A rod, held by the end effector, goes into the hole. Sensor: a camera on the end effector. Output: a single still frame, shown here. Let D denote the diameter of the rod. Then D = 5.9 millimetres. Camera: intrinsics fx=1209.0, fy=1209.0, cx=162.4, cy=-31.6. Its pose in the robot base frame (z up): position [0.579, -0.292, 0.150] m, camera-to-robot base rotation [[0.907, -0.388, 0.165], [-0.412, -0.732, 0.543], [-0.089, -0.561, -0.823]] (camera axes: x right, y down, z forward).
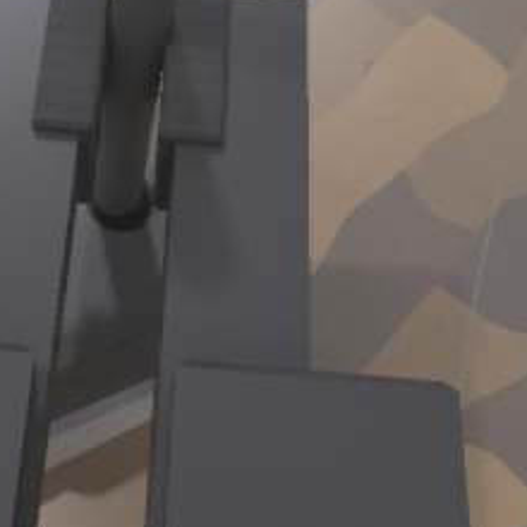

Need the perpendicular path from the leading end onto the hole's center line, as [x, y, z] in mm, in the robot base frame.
[0.2, -1.2, 0.0]

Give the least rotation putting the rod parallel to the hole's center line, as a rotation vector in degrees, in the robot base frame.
[-2, -3, 0]

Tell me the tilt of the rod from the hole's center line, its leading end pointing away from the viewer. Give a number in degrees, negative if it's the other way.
0

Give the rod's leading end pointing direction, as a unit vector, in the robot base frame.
[-0.18, 0.03, -0.98]

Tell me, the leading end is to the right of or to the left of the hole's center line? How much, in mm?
left, 0.6 mm

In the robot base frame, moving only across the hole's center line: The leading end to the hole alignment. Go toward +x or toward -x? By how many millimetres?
+x, 0.2 mm

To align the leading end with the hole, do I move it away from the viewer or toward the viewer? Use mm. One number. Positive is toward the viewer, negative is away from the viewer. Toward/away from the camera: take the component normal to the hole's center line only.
+1.0

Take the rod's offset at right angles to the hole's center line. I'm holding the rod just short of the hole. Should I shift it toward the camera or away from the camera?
I should shift it toward the camera.

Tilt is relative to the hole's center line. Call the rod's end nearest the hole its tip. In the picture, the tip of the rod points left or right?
left

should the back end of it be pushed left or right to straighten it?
left
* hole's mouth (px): x=122, y=202
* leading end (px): x=117, y=193
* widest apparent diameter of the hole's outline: 59 px
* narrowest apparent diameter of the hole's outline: 53 px
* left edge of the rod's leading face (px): x=93, y=193
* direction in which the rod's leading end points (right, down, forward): [-0.09, 0.60, 0.79]
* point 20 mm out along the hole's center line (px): x=124, y=120

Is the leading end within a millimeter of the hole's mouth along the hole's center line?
yes
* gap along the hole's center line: 0.3 mm
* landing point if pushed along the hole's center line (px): x=117, y=195
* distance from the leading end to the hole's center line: 1.2 mm
